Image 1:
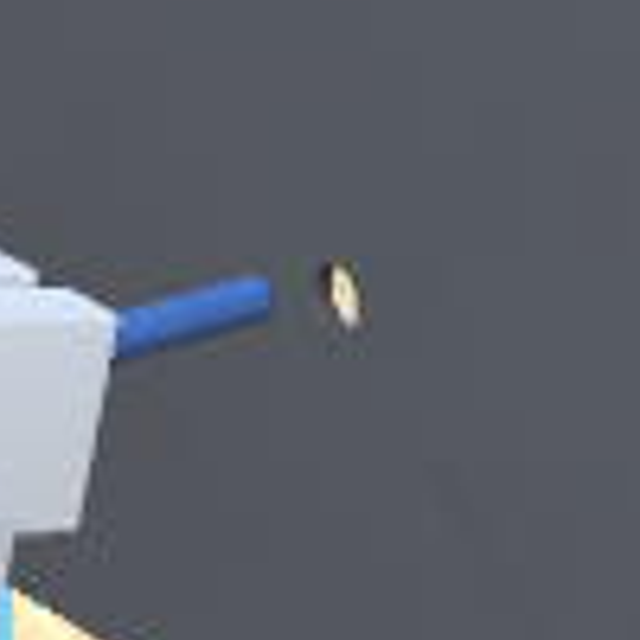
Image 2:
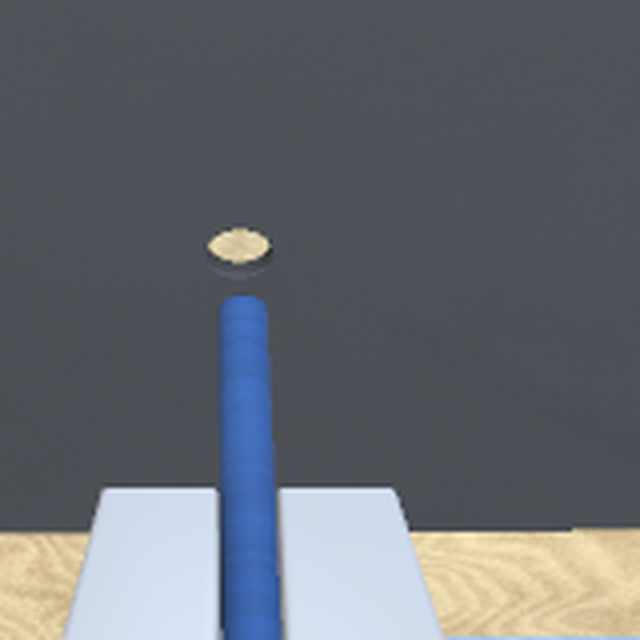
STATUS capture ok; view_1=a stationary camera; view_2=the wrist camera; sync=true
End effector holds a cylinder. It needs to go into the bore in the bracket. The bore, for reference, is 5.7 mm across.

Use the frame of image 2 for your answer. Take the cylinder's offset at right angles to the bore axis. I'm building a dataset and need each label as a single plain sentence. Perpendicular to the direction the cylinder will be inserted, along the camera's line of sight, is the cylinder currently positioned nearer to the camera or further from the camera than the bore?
It is positioned nearer to the camera.

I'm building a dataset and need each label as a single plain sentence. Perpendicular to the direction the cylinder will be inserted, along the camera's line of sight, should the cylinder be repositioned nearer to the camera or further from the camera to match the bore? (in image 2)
It should be repositioned further from the camera.

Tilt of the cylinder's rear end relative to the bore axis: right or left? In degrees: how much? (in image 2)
0°

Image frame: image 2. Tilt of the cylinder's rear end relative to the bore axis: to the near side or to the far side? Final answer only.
Far side

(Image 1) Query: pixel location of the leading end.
(266, 297)

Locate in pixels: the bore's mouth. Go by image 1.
(334, 297)

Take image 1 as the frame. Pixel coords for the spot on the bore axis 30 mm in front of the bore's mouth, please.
(30, 370)

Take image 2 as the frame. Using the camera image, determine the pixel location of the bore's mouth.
(239, 254)

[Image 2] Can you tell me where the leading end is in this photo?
(242, 304)

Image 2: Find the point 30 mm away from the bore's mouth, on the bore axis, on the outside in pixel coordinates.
(250, 575)

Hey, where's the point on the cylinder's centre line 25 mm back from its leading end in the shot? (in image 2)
(250, 599)

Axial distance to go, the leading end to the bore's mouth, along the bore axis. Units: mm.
7.0 mm

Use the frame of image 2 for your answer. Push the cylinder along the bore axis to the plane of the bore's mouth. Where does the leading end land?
(239, 242)

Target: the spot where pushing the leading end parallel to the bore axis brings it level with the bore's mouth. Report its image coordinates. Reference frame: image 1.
(335, 280)
